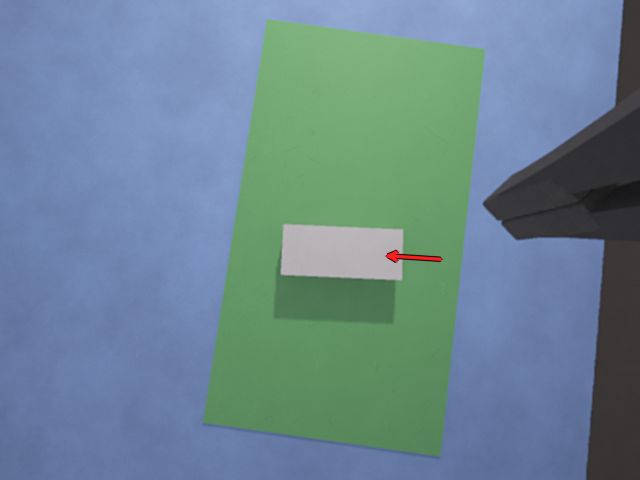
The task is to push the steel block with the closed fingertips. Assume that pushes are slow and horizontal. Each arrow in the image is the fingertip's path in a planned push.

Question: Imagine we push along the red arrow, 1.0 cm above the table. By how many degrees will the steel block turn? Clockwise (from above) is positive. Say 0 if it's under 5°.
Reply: 0
